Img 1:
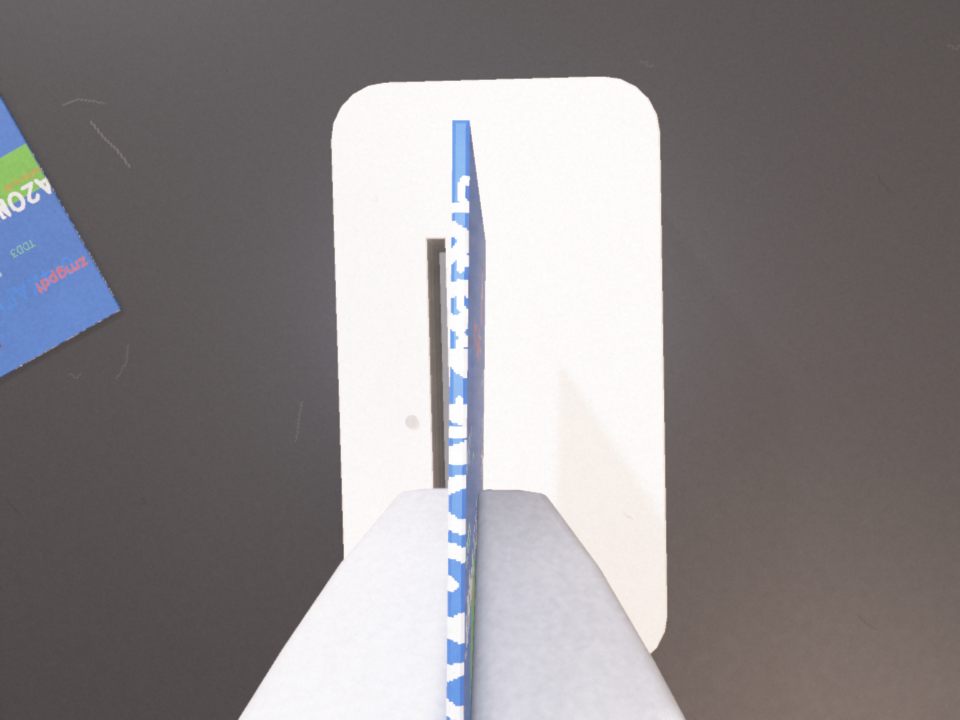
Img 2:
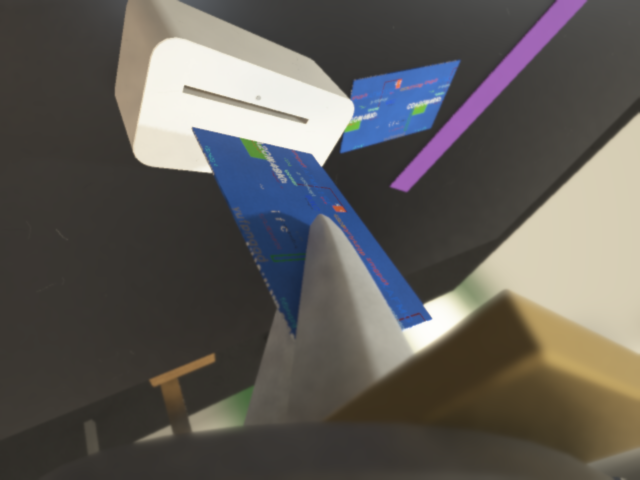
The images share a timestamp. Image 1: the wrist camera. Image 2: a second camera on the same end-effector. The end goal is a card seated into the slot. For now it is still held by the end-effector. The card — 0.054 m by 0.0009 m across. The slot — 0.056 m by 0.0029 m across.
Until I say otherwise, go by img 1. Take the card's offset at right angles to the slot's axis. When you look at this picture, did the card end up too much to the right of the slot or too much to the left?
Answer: right
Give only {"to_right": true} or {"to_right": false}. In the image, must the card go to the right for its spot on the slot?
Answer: {"to_right": false}
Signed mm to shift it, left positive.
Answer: 6.4 mm
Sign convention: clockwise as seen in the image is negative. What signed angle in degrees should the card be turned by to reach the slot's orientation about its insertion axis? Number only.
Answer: 2
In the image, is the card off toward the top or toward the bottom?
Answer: Bottom
